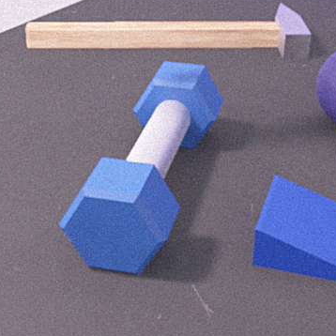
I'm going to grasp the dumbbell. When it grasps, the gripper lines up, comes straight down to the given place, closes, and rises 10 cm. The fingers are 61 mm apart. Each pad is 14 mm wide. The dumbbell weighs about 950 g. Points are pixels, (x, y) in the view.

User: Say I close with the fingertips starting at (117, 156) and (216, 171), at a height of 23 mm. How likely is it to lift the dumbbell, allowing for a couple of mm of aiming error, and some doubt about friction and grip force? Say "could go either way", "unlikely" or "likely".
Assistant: could go either way
